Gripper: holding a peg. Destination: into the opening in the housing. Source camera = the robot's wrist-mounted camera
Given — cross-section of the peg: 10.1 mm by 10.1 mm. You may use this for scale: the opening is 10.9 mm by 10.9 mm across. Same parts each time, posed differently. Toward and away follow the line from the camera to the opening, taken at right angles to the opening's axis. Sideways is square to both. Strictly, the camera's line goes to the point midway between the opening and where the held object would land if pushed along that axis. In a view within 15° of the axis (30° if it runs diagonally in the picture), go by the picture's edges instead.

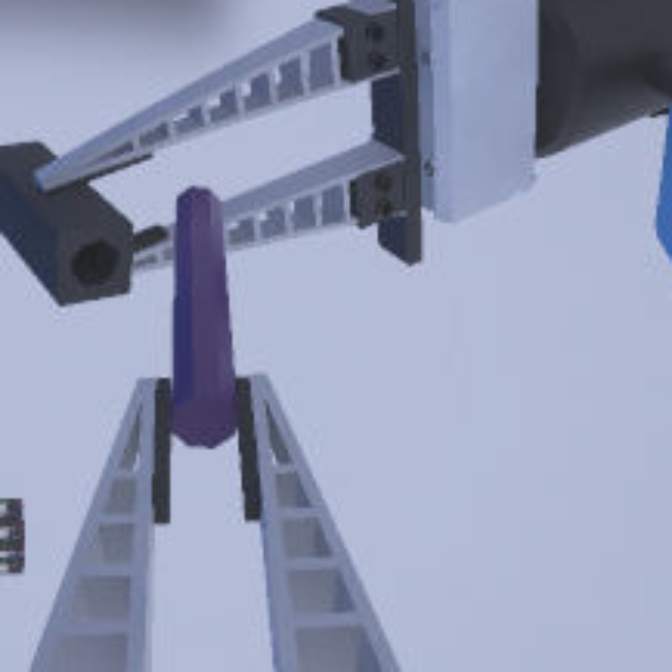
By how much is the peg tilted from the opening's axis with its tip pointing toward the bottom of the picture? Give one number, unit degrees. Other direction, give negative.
-20

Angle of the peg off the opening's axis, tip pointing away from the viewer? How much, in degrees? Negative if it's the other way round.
19

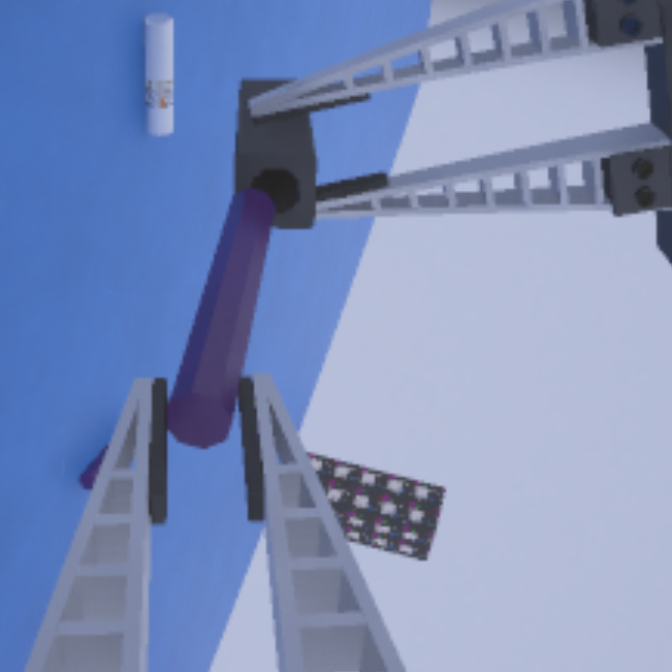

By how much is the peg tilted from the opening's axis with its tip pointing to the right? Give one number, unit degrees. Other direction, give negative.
5

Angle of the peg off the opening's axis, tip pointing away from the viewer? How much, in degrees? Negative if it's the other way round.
0
